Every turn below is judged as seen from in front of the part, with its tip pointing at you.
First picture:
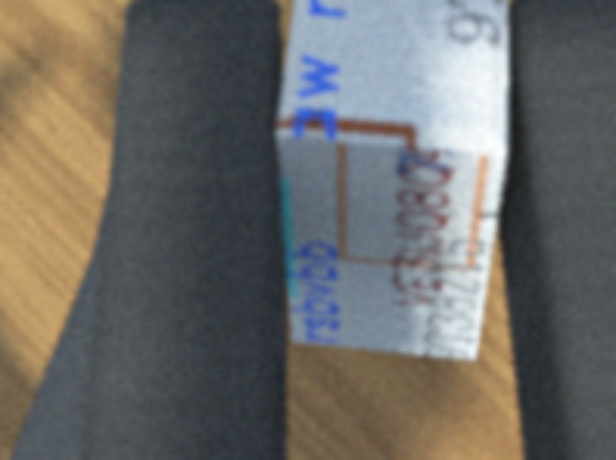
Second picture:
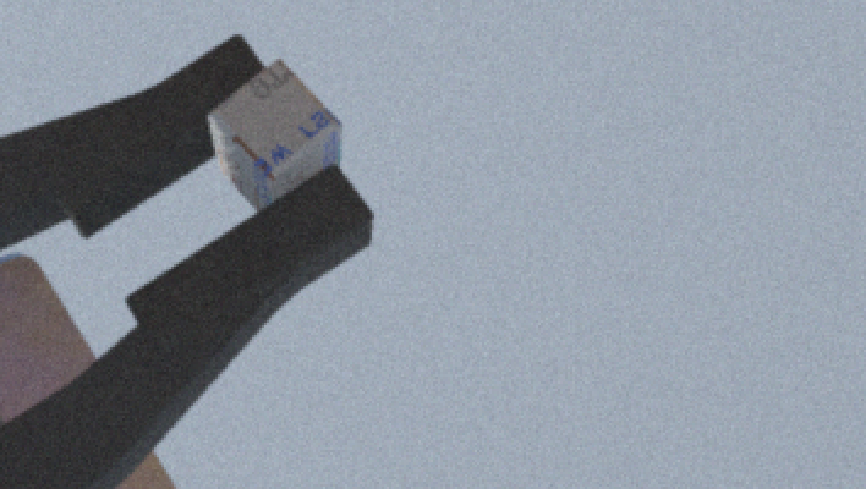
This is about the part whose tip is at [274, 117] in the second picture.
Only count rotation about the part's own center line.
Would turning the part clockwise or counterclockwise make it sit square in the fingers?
clockwise

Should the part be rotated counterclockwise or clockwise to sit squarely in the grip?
clockwise

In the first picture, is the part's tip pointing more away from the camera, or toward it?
away
